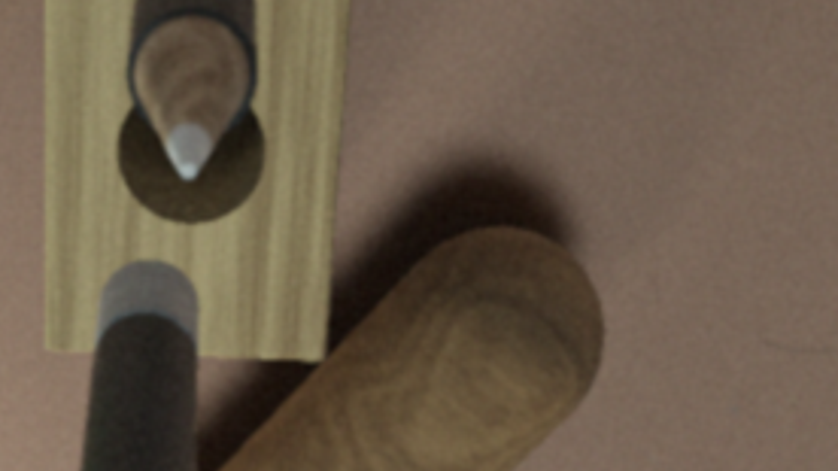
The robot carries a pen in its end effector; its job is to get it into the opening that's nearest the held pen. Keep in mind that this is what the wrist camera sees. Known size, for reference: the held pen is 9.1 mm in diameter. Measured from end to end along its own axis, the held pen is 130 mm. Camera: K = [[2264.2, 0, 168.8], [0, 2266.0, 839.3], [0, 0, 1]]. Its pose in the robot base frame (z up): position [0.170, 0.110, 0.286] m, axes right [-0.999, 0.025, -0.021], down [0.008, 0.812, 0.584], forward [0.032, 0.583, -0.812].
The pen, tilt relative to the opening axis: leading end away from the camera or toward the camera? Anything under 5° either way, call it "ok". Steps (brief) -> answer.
Leading end at (149, 303)
30 mm back along its center line: (139, 450)
If it were straight, that would be at (139, 449)
The difference has a component of 0.3 px away from the camera
At about 11.39 px/mm, that's 0.3 / 11.39 = 0.0 mm
Its back end leans asin(0.0 / 30) = 0° that way
Answer: ok
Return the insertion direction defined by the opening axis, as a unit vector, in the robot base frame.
[0.00, 0.00, -1.00]
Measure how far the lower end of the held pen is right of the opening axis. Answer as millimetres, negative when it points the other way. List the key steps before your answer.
Leading end at (149, 303), opening at (191, 151)
Gap along the axis ≈ 44.3 mm
Pushed straight in, it lands at (161, 140)
Its miss has a component of 30.5 px left
Scale that way ≈ 9.36 px/mm
Offset = 30.5 / 9.36 = 3.3 mm
Answer: -3.3
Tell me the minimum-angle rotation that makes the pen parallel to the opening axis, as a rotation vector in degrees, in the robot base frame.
[0, 0, 0]
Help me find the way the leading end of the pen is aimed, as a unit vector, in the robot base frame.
[0.00, 0.00, -1.00]
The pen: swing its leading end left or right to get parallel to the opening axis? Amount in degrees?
0°
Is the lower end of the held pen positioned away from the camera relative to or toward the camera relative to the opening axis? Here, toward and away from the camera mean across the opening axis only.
toward
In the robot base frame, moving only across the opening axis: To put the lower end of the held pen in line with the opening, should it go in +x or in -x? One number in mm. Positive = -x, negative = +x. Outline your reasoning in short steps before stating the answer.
Move right ≈ 3.3 mm, along [-1.00, 0.08, 0.00]
Move away from the camera ≈ 1.0 mm, along [0.08, 1.00, 0.00]
x: 3.3 × -1.0 + 1.0 × 0.08 = -3.2 mm
Answer: 3.2
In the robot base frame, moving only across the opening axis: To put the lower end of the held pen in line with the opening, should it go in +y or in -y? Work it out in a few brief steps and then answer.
Move right ≈ 3.3 mm, along [-1.00, 0.08, 0.00]
Move away from the camera ≈ 1.0 mm, along [0.08, 1.00, 0.00]
y: 3.3 × 0.08 + 1.0 × 1.0 = 1.3 mm
Answer: +y
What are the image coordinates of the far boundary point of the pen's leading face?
(147, 339)
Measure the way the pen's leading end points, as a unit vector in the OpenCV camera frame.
[0.02, -0.58, 0.81]
